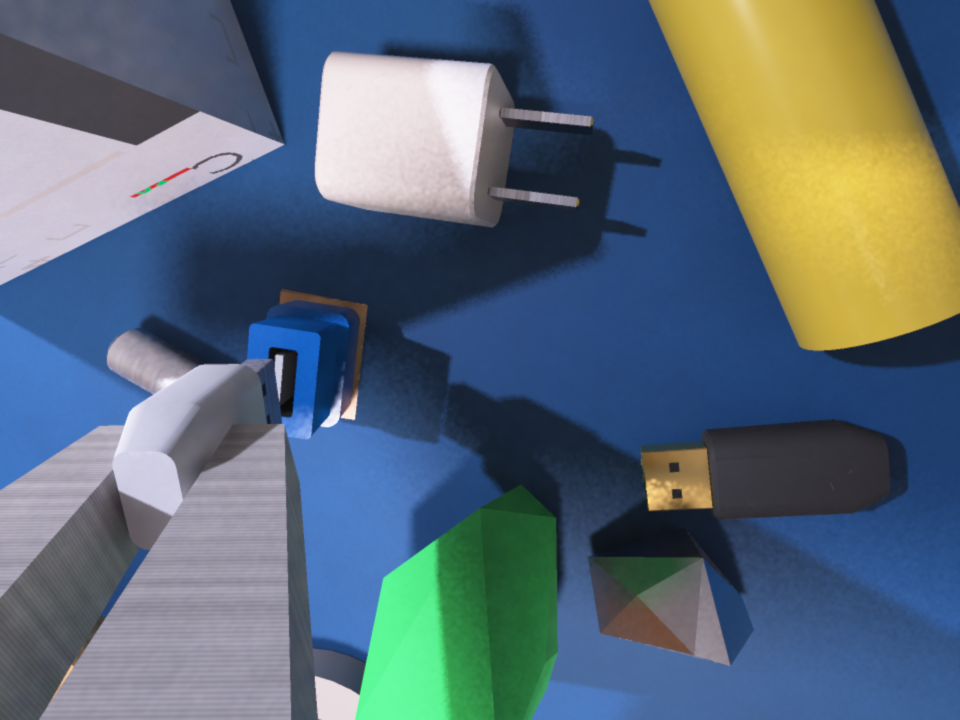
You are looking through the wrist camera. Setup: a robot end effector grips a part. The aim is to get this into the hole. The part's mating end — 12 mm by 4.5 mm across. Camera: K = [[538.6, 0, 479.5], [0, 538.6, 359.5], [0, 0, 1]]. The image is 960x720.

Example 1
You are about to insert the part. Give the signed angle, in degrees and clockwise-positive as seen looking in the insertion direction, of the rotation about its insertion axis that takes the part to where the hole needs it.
+9°

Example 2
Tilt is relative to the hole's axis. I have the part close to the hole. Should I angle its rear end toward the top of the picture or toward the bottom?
Top

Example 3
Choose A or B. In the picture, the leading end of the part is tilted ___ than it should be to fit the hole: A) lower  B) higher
B
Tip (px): (265, 392)
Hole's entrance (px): (280, 382)
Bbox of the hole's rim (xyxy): [263, 346, 298, 418]
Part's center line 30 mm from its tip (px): (165, 489)
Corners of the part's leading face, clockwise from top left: (246, 358), (274, 358), (283, 425), (256, 425)
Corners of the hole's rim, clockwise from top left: (269, 346), (298, 350), (292, 418), (263, 414)
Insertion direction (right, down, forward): [0.00, -0.20, 0.98]
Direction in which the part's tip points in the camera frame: [0.00, -0.31, 0.95]
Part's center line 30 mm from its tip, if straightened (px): (162, 462)
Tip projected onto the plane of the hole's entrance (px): (280, 382)
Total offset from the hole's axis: 0.1 mm
